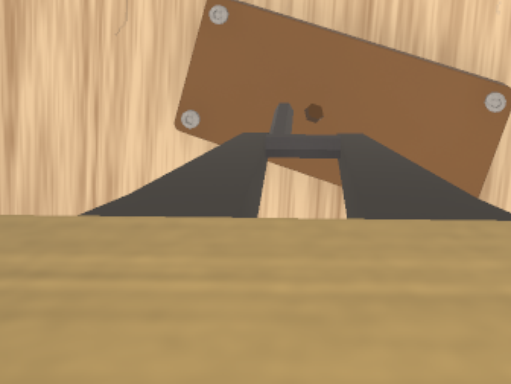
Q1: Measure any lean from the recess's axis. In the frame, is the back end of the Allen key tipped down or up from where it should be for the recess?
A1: down
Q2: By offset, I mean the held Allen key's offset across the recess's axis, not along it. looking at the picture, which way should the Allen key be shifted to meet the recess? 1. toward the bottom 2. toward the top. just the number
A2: 1
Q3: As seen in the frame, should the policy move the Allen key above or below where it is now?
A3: Below
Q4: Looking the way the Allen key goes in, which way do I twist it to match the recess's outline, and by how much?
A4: Clockwise, 16°
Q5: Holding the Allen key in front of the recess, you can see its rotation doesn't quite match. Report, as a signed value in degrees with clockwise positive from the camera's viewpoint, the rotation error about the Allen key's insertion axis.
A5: -16 degrees
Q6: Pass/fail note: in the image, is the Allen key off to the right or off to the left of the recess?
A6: Off to the left
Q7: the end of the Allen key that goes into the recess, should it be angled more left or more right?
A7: right
